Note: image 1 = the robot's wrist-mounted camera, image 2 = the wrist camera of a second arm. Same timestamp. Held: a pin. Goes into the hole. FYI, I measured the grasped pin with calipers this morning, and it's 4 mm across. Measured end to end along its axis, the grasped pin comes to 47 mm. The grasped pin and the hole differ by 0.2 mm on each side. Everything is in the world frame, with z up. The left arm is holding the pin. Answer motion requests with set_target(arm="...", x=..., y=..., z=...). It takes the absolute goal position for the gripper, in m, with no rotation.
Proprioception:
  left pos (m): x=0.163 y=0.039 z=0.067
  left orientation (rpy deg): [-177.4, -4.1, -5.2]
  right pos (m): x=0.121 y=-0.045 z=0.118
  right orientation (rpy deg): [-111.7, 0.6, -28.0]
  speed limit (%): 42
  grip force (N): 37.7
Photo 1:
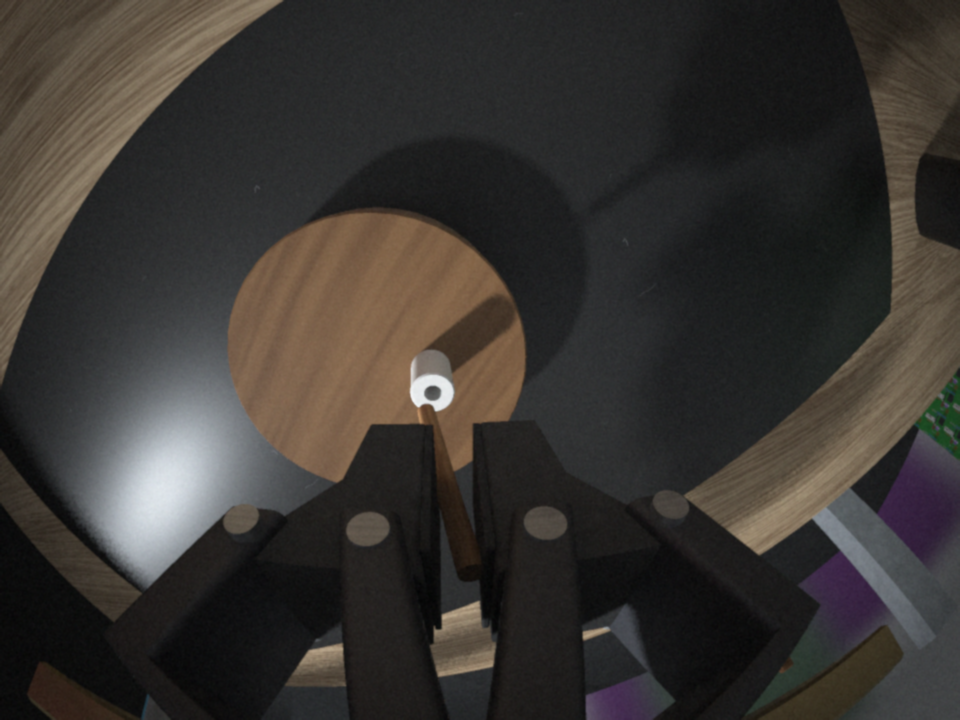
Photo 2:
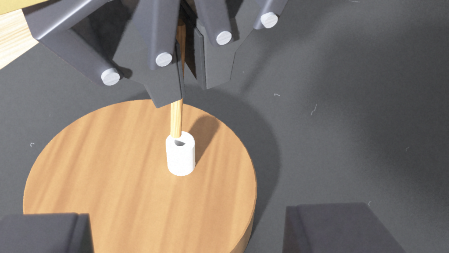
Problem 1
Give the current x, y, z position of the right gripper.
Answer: x=0.121 y=-0.045 z=0.118
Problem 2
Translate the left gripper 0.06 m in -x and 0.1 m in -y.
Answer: set_target(arm="left", x=0.103, y=-0.061, z=0.067)
